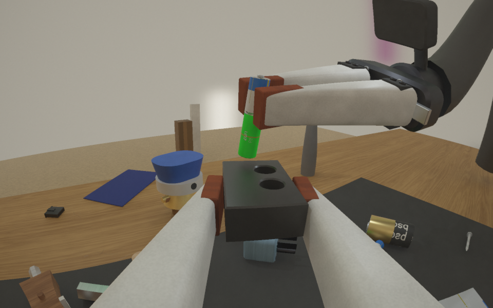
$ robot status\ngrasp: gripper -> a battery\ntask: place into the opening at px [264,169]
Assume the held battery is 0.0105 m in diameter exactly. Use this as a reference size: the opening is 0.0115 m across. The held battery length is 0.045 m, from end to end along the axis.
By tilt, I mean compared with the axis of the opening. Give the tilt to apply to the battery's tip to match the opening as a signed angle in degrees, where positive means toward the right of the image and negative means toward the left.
+8°

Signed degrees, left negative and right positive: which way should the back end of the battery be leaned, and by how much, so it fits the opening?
-8°

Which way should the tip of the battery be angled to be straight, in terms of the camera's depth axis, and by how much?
Toward the camera, 4°

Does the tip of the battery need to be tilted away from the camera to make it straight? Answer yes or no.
no

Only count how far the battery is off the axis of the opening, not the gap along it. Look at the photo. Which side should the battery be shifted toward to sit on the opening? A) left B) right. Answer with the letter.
B

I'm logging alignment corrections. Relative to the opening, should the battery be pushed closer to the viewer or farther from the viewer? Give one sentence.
It should be pushed closer to the viewer.
